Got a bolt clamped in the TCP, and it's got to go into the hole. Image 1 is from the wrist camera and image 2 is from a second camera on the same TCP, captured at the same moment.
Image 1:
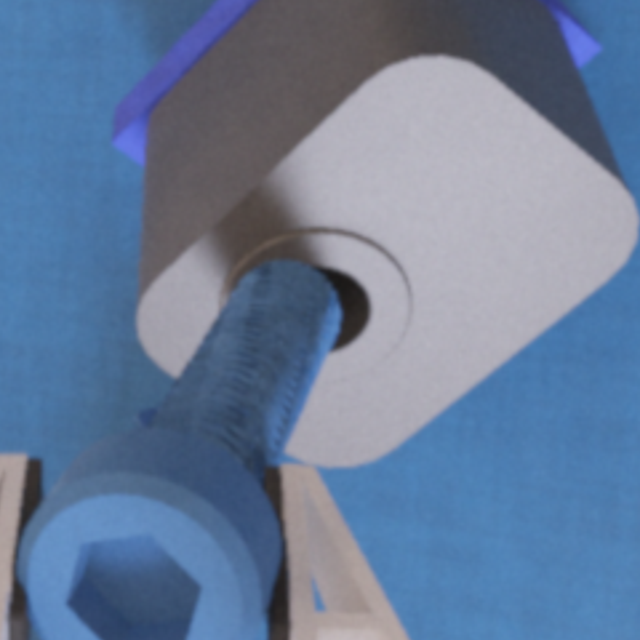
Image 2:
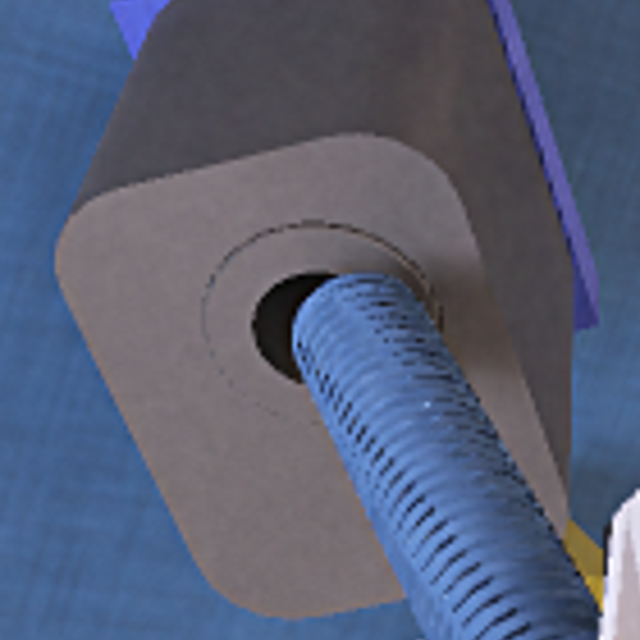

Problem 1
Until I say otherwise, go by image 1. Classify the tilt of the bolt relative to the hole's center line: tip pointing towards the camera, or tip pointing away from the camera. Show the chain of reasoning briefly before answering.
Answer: Tip at (286, 309)
50 mm back along its center line: (210, 450)
If it were straight, that would be at (307, 559)
The difference has a component of 95.6 px towards the camera
At about 6.26 px/mm, that's 95.6 / 6.26 = 15.3 mm
Its back end leans asin(15.3 / 50) = 18° that way, so its tip points away from the camera
So: Away

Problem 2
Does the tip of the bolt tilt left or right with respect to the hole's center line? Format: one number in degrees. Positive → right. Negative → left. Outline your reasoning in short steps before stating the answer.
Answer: Tip at (286, 309)
50 mm back along its center line: (210, 450)
If it were straight, that would be at (307, 559)
The difference has a component of 84.0 px left
At about 8.51 px/mm, that's 84.0 / 8.51 = 9.9 mm
Its back end leans asin(9.9 / 50) = 11° that way, so its tip points right
So: +11

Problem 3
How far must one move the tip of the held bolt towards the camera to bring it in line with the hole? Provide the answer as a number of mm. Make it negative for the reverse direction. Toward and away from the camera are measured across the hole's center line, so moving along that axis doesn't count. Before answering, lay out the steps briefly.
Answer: Image 1: tip at (286, 309), hole at (315, 311)
Image 2: tip at (356, 328), hole at (322, 331)
Let g be the gap along the axis, d the offset away from image 1's camera, and s the offset to the right in image 1
s ≈ -4.1 mm
In image 1 it looks -0.7 mm out along the axis: 0.6 g + 0.8 d + 0.01 s = -0.7
In image 2 it looks 3.7 mm across the axis (right is positive): -0.97 d - 0.23 s = 3.7
Solving: g = 2.7 mm, d = -2.8 mm
So: -2.8
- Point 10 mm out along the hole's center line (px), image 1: (319, 353)
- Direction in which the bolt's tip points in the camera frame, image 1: [0.28, -0.29, 0.92]
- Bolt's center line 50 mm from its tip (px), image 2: (494, 589)
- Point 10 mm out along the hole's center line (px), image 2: (311, 381)
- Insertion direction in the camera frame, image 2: [0.04, -0.56, 0.83]
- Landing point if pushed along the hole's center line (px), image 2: (358, 314)
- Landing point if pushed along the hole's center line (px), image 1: (285, 298)
